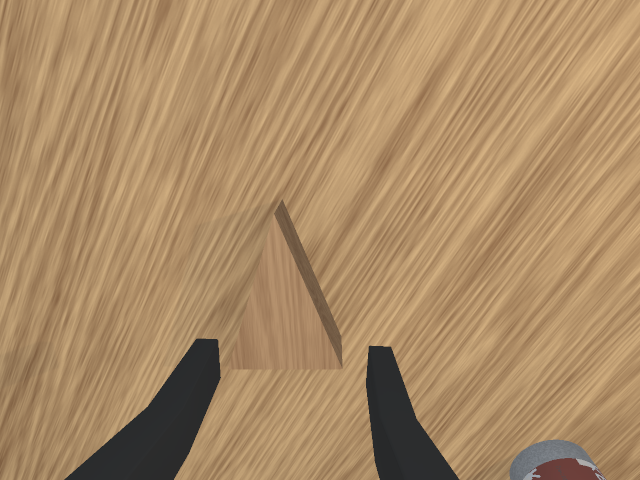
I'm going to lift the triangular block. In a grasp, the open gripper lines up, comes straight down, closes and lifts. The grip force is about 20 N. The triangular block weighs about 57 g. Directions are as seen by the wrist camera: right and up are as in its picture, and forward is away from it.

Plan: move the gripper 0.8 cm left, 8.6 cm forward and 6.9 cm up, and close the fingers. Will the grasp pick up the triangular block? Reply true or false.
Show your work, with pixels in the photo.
Open fingertips: (245, 182) and (332, 185)
Their height above the table: 0.8 cm
Way in: clear.
Between the pads: nothing. They close 0.3 cm to the side of it.
Answer: false

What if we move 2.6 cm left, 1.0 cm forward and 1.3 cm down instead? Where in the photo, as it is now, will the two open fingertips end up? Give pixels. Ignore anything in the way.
(153, 386) and (288, 392)

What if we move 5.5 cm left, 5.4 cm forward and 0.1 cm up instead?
(130, 320) and (232, 324)

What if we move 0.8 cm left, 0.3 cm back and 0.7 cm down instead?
(190, 384) and (340, 391)

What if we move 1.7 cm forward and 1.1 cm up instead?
(231, 314) and (361, 319)

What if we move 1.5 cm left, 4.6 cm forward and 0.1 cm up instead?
(213, 325) and (320, 330)

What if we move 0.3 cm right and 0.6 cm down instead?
(228, 379) and (376, 386)

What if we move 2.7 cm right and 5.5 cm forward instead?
(309, 322) and (412, 326)

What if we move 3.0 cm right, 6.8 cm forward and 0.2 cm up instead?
(315, 313) and (411, 317)
